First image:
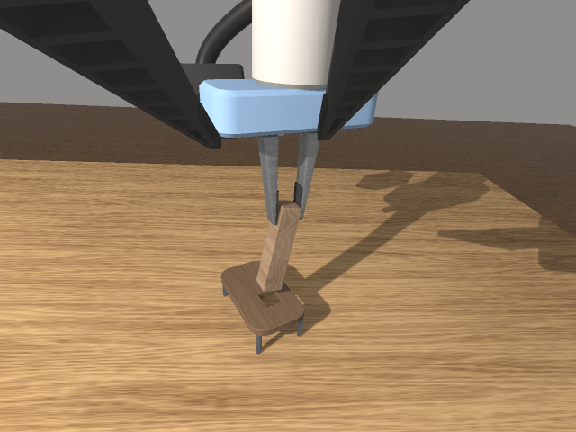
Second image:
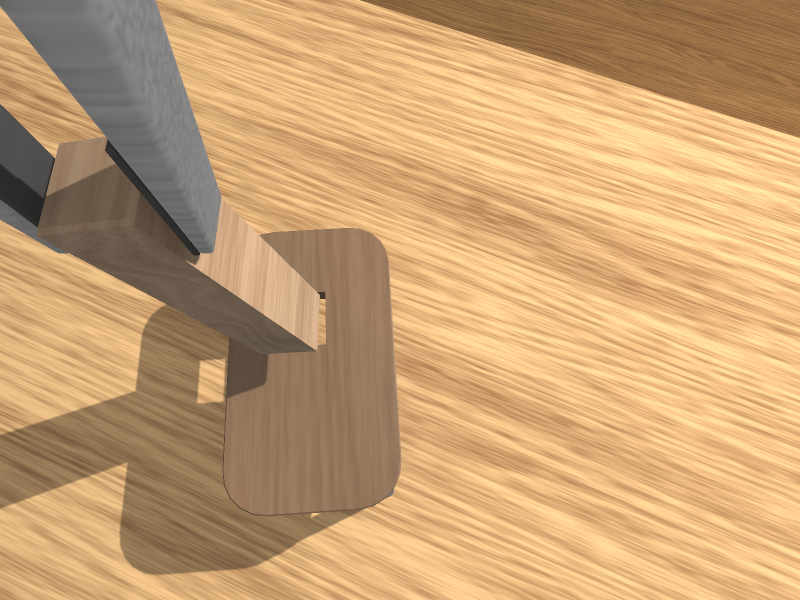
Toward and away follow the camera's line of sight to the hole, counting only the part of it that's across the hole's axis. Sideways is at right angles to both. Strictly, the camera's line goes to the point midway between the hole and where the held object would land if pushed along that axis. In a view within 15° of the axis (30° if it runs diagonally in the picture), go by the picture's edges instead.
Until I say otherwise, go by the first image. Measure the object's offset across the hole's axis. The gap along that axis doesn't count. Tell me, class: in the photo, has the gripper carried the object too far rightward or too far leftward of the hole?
It has carried it too far leftward.
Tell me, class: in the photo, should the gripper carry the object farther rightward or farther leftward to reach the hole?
It should carry it farther rightward.
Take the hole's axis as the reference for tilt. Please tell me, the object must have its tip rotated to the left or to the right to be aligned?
To the right.
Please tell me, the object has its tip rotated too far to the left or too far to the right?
Too far to the left.
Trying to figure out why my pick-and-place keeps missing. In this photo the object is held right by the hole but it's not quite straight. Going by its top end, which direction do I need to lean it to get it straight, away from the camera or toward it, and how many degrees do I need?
Toward the camera, 6°
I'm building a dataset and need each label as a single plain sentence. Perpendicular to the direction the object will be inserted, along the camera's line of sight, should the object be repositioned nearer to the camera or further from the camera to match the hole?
It should be repositioned nearer to the camera.
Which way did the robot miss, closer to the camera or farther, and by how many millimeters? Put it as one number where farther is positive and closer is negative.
+4.6 mm
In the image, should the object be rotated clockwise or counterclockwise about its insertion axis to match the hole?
counterclockwise
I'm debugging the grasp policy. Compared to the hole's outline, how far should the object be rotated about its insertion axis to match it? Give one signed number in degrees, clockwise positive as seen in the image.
-4°
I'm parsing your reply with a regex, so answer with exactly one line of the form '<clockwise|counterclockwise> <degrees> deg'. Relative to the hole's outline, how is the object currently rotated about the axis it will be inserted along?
clockwise 4 deg
